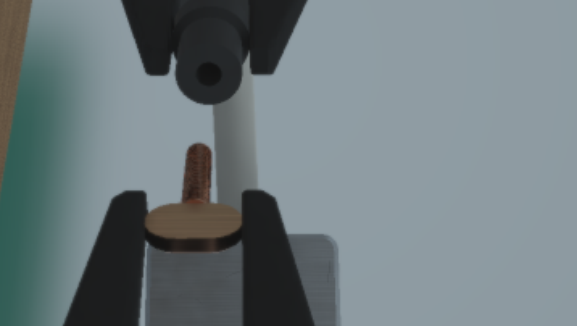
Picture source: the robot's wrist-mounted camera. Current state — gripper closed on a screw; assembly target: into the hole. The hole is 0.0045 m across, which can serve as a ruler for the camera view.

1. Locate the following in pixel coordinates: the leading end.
(199, 154)
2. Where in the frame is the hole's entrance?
(208, 74)
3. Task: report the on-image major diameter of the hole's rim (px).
26
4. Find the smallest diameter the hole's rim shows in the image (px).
24
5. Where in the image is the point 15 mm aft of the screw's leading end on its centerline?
(195, 204)
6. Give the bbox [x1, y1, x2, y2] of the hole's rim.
[195, 62, 221, 86]
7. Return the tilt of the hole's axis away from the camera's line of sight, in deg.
23
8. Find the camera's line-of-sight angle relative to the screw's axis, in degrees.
27
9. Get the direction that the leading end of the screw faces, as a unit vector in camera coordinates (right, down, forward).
[-0.02, -0.38, 0.93]
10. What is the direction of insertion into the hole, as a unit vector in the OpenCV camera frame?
[-0.02, -0.38, 0.93]
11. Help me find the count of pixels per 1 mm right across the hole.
5.8
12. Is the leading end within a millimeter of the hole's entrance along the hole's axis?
no
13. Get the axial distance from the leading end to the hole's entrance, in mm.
27.8
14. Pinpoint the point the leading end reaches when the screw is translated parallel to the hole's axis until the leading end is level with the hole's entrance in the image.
(204, 80)
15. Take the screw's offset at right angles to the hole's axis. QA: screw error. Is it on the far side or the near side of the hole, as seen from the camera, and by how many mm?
Far side, 1.2 mm
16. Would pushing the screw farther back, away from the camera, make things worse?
Yes
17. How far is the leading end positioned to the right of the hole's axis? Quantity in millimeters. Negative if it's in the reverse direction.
-0.6
